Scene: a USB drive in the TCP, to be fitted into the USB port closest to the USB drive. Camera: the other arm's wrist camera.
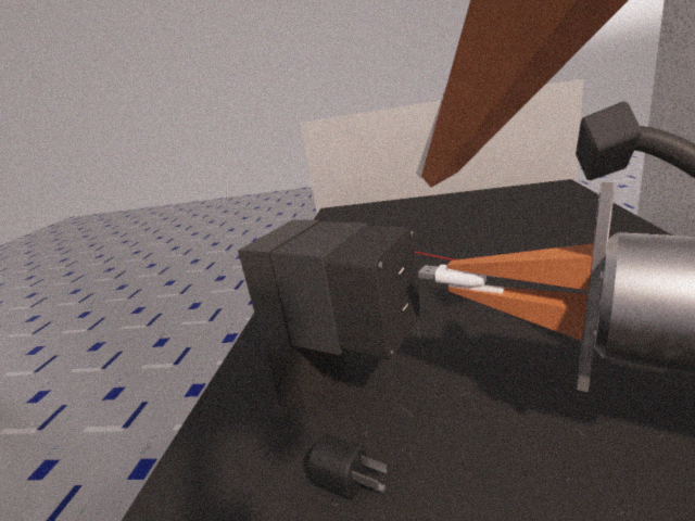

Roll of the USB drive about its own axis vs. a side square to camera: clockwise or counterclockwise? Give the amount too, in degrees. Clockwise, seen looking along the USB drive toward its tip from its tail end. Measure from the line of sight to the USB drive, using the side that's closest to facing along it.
Unclear from this view: somewhere between 14° counterclockwise and 44° counterclockwise. I'd look again from closer, or from another side.

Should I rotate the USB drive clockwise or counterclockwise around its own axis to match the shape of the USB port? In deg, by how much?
Hard to tell from this view: probably between 5° clockwise and 25° counterclockwise. A closer look or another angle would help.

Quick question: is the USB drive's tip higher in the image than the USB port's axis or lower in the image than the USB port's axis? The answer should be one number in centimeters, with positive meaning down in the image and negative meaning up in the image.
-0.16

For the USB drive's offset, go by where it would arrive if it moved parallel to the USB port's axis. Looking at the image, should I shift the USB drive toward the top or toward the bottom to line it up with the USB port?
Shift it toward the bottom of the image.

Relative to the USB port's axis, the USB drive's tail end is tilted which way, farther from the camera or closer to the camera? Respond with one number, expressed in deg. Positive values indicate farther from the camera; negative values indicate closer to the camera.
-1
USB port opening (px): (402, 272)
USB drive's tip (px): (421, 271)
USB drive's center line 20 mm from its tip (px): (450, 274)
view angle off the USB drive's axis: 70°
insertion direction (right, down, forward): [-0.87, -0.06, 0.49]
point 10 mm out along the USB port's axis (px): (415, 273)
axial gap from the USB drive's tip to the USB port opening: 1.59 cm
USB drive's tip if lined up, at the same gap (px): (423, 273)
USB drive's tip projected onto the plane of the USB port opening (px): (399, 269)
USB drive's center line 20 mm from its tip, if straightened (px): (450, 273)
